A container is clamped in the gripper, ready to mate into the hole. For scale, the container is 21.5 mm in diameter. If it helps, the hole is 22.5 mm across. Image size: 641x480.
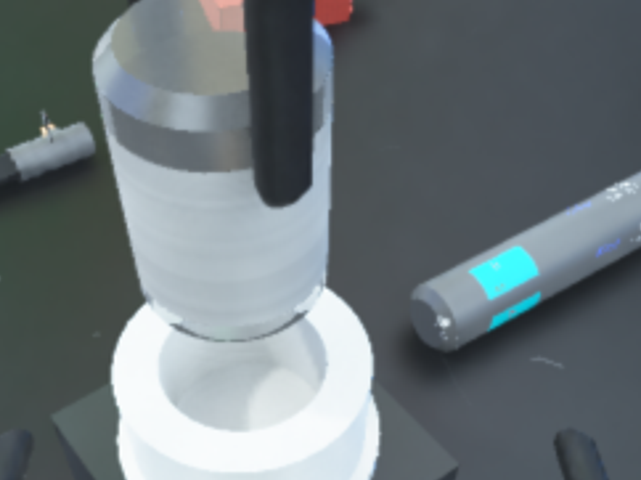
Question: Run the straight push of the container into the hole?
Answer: Yes. It's lined up and straight, so slide it straight in.
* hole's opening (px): (242, 361)
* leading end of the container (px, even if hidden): (235, 282)
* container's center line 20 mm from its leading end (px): (221, 140)
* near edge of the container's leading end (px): (240, 339)
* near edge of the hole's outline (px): (249, 431)
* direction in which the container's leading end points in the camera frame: [0.01, 0.56, 0.83]
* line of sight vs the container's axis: 44°
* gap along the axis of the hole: 14.8 mm
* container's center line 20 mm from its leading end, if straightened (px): (221, 140)
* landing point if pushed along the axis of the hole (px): (242, 361)
